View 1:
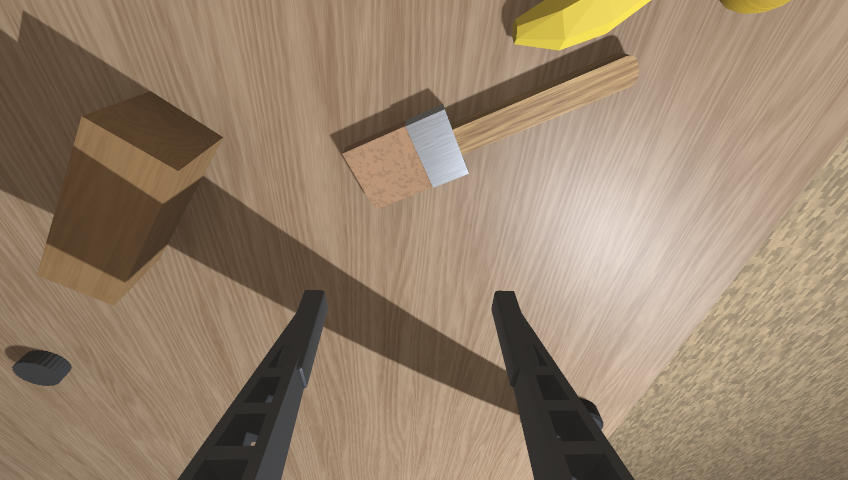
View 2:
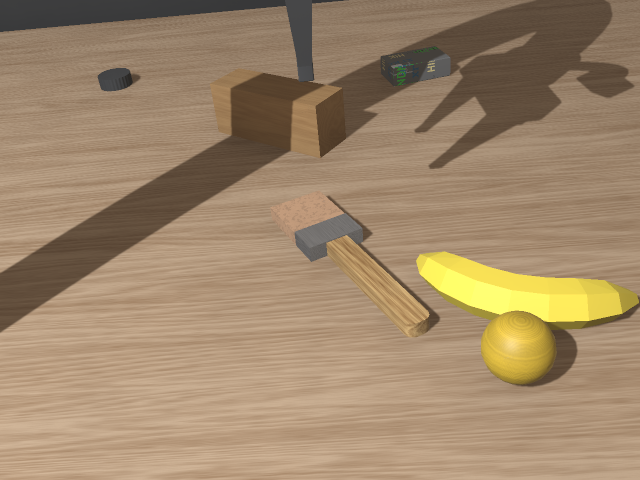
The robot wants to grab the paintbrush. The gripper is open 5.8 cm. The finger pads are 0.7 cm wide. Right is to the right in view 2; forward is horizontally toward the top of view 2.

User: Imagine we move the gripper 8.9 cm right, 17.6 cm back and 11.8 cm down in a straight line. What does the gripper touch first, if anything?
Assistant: Nothing
